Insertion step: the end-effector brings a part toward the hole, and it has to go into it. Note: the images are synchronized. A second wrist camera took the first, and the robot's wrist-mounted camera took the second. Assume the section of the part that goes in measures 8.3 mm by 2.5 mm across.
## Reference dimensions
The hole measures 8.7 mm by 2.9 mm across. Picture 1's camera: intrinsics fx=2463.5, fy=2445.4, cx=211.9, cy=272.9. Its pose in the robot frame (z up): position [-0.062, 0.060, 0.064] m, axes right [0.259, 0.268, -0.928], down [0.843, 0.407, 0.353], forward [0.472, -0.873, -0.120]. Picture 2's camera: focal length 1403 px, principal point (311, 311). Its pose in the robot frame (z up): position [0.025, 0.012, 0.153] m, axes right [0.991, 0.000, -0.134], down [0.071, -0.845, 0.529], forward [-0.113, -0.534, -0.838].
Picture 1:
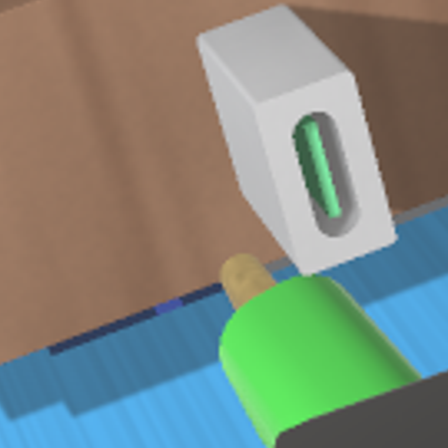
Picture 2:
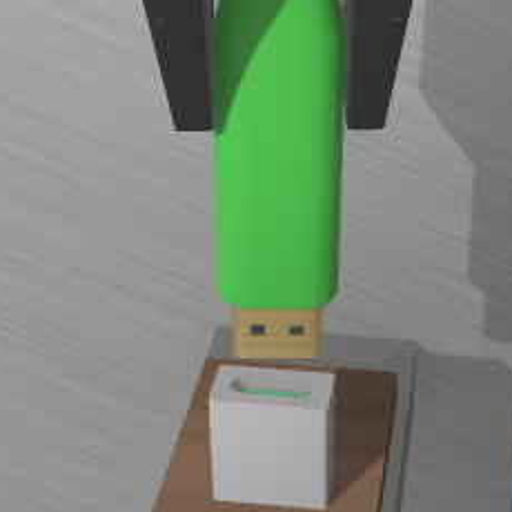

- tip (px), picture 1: (259, 310)
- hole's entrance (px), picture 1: (326, 175)
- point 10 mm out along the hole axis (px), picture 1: (380, 239)
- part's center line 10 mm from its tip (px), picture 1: (320, 387)
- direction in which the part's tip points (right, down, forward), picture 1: [-0.31, -0.40, 0.86]
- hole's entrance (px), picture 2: (272, 386)
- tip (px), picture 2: (276, 354)
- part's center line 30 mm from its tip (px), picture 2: (279, 47)
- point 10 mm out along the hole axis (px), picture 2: (270, 303)
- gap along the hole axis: 9.4 mm
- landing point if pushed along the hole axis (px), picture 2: (278, 434)
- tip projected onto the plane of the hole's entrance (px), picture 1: (215, 245)

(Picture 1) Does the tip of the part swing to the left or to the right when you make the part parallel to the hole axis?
right

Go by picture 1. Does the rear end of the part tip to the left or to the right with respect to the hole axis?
right

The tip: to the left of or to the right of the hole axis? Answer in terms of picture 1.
left

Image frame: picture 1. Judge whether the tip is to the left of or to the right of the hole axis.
left

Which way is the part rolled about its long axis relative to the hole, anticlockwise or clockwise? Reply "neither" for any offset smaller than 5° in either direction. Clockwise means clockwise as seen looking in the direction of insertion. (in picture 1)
anticlockwise

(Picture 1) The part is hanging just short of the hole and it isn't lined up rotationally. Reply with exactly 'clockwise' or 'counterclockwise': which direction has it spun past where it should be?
counterclockwise

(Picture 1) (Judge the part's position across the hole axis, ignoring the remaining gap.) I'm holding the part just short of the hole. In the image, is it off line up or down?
down

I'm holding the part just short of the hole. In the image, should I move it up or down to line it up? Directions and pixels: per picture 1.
up

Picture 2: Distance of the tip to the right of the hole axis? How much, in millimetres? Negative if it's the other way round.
0.5
